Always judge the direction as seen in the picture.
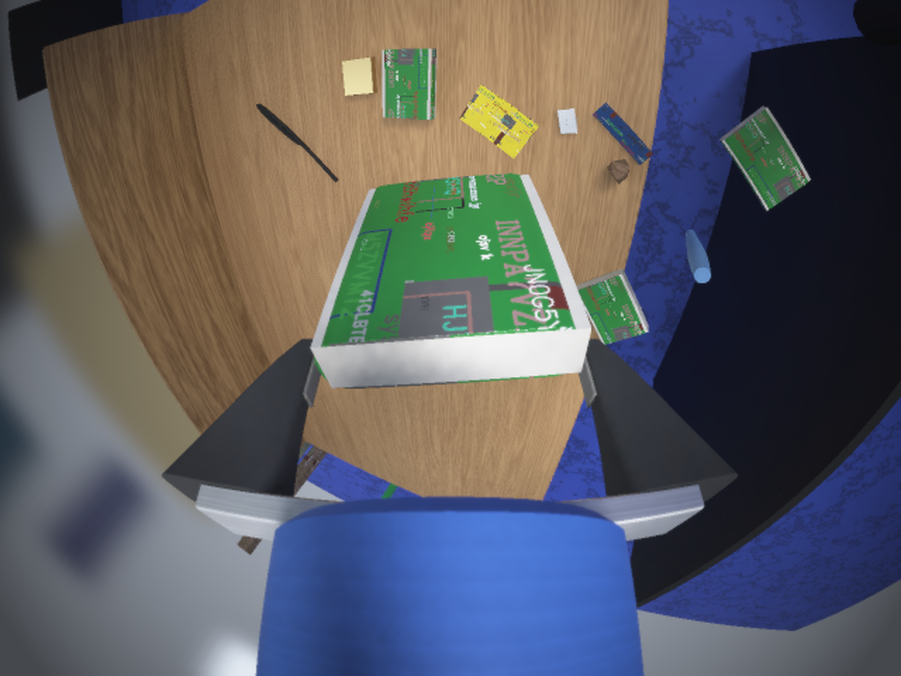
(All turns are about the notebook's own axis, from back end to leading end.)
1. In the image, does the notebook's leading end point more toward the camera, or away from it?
Away

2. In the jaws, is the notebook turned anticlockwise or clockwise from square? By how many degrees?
Anticlockwise, 5.8 degrees
